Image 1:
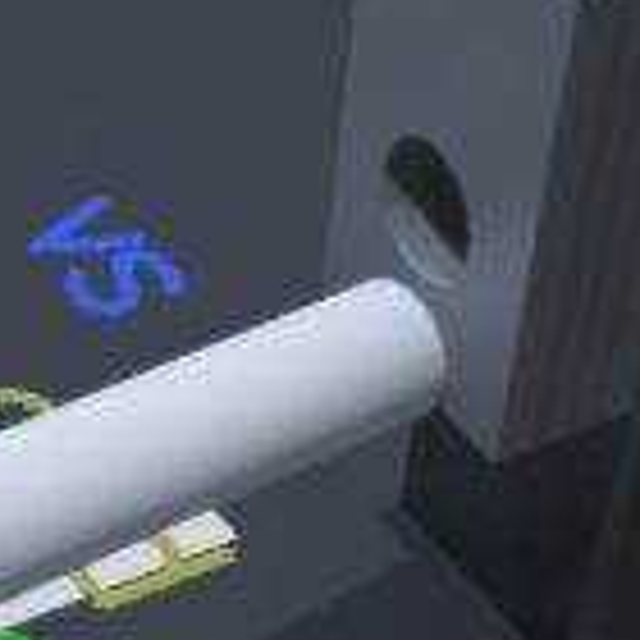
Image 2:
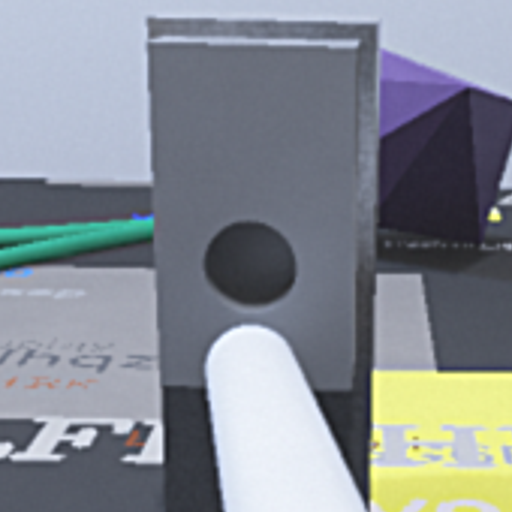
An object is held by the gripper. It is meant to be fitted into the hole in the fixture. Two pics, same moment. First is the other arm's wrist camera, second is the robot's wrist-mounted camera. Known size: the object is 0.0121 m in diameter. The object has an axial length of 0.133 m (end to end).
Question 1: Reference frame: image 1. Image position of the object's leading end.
(395, 349)
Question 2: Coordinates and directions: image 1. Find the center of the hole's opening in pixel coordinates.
(425, 210)
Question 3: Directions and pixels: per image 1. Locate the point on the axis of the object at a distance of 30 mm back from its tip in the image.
(125, 465)
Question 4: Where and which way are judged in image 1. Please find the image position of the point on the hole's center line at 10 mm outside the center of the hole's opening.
(323, 243)
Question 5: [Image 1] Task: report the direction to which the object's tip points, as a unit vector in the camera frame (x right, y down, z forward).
[0.73, -0.40, 0.55]
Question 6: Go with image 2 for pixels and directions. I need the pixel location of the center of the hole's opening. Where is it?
(250, 267)
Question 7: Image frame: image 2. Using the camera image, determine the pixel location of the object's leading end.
(251, 370)
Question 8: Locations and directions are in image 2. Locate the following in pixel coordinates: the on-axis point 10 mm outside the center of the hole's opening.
(241, 283)
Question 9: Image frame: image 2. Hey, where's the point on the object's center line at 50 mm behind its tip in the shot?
(279, 464)
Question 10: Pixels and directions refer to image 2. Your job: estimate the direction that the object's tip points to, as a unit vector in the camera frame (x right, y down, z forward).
[-0.15, -0.29, 0.94]
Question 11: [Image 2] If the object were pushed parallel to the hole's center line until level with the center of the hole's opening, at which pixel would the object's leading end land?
(252, 368)
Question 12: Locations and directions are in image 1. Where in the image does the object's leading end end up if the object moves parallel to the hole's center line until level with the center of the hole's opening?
(407, 345)
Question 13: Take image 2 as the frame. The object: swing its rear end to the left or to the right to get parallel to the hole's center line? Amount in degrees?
Left, 9°
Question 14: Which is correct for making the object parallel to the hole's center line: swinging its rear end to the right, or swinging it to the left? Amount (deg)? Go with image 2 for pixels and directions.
Left, 9°
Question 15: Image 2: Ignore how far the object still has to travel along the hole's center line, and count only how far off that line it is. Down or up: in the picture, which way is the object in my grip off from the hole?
down
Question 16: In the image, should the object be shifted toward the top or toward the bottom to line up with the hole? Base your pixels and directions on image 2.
Toward the top
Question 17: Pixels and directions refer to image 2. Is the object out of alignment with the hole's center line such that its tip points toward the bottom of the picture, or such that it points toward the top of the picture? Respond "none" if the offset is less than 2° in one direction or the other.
Down
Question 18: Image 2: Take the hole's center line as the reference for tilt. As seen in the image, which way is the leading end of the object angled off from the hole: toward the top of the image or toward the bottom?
bottom
